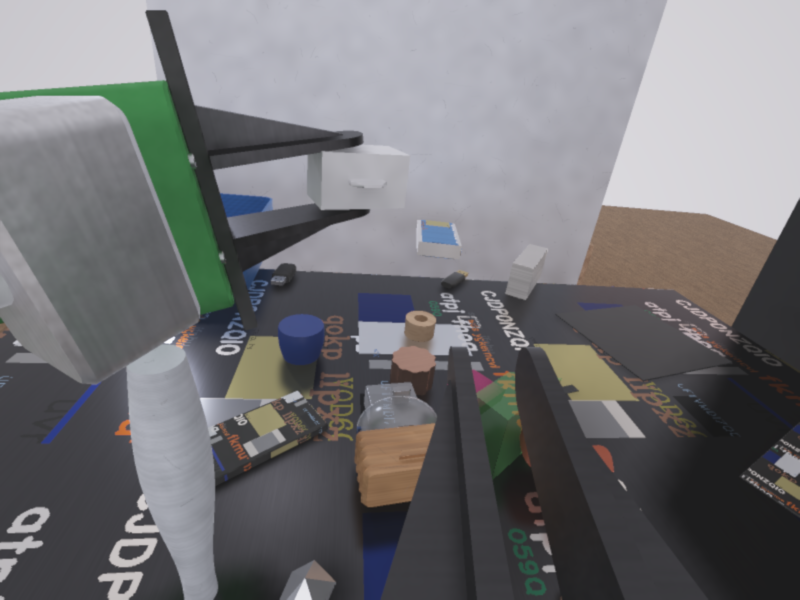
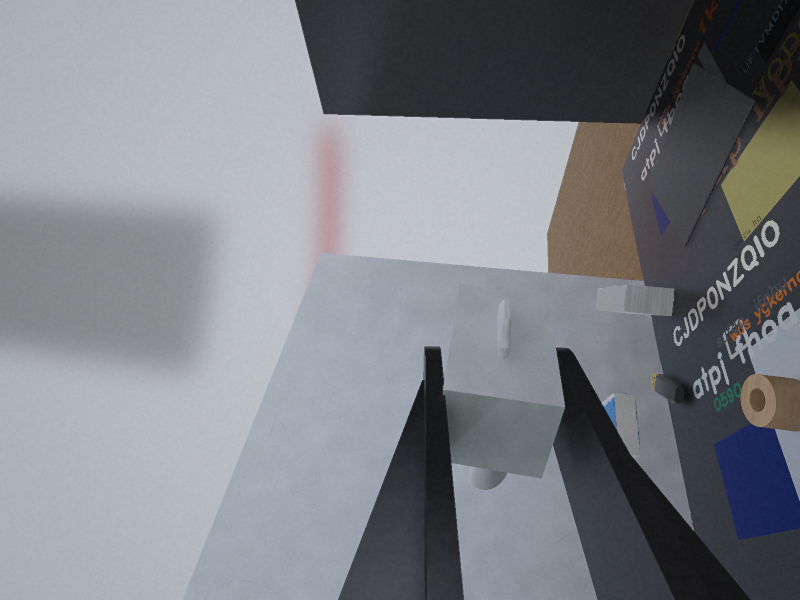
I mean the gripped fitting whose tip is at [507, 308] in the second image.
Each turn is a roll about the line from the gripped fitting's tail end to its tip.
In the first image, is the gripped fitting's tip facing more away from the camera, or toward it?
toward

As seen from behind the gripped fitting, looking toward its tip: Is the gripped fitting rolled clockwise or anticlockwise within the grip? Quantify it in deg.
anticlockwise, 10°

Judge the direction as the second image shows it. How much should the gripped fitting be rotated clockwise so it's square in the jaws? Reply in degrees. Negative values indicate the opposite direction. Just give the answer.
-10
